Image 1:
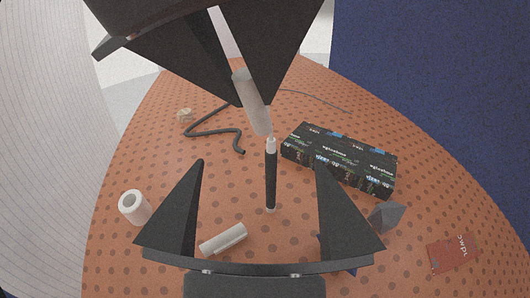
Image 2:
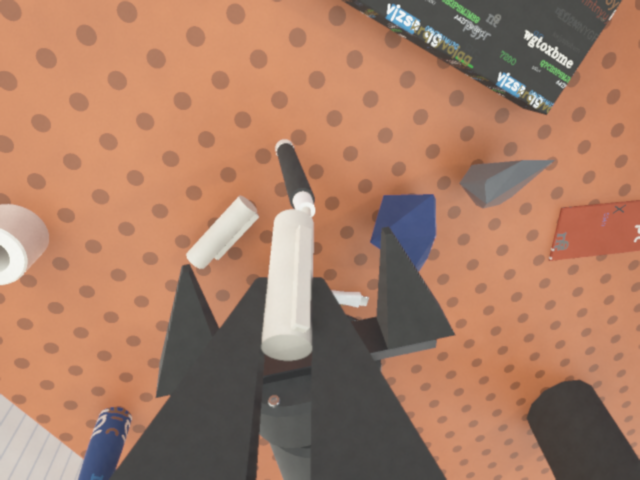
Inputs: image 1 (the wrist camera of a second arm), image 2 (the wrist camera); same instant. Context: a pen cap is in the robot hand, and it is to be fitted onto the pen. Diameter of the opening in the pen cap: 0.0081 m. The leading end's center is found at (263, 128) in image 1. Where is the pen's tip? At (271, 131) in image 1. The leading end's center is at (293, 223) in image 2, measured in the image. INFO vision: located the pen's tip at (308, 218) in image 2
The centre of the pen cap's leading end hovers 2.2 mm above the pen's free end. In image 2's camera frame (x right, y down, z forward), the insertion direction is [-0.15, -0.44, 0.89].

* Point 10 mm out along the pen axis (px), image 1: (271, 117)
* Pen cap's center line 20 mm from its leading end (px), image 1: (255, 106)
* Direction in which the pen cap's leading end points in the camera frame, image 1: [0.19, 0.53, 0.83]
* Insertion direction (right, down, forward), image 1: [0.00, 0.78, 0.63]
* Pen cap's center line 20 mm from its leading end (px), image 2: (291, 274)
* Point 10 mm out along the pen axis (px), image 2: (313, 231)
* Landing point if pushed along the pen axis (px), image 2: (293, 220)
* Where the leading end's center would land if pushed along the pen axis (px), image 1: (263, 131)
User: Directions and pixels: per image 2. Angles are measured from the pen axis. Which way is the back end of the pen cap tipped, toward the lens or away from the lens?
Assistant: Away from the lens
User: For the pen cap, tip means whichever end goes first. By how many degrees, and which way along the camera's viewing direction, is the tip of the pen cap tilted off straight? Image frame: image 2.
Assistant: 17.5° toward the camera
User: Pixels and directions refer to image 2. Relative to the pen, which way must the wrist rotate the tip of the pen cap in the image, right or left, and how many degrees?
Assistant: Left, 12.9 degrees
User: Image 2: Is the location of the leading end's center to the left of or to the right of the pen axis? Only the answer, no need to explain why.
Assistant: Left
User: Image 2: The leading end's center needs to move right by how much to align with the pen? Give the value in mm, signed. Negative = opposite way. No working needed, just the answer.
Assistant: 4.8
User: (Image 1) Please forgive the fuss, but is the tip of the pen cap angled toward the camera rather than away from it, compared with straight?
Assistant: No
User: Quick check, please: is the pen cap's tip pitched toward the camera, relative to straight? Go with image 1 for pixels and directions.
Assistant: No
